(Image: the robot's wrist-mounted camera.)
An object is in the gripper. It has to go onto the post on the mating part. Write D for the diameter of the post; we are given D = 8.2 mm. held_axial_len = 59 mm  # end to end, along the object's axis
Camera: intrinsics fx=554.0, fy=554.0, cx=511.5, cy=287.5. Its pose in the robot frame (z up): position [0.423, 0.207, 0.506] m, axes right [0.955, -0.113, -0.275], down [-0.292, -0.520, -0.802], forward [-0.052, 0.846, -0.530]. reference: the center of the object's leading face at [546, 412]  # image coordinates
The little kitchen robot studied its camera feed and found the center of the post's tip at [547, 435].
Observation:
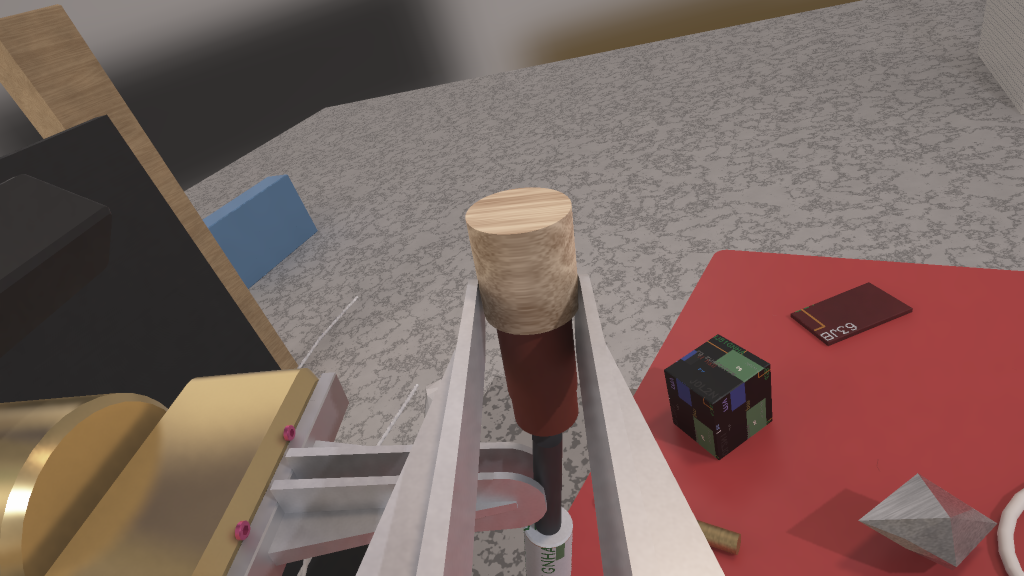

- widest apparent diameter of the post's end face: 30 px
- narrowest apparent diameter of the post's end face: 24 px
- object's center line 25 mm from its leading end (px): [536, 338]
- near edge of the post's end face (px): [547, 448]
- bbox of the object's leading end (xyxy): [514, 390, 578, 437]
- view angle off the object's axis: 45 degrees
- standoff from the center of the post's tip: 7 mm
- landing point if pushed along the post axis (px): [546, 430]
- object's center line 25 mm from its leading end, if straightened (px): [545, 339]

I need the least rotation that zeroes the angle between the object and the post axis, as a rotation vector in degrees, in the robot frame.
[2, 5, 0]

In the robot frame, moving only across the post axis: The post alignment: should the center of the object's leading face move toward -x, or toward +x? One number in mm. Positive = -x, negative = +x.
0

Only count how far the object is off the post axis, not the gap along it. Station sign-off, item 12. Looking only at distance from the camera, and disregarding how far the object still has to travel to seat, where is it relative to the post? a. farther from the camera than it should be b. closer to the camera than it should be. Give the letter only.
a

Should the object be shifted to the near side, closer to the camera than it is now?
Yes

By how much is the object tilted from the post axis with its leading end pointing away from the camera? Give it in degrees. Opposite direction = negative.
-1

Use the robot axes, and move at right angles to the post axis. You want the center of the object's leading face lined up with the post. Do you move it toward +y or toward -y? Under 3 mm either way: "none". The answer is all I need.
none

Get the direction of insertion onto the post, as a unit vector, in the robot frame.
[-0.23, 0.04, -0.97]

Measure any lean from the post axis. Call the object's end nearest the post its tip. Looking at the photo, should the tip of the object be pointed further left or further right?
It should be pointed further left.

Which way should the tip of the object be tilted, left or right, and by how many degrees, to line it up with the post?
Left, 5 degrees
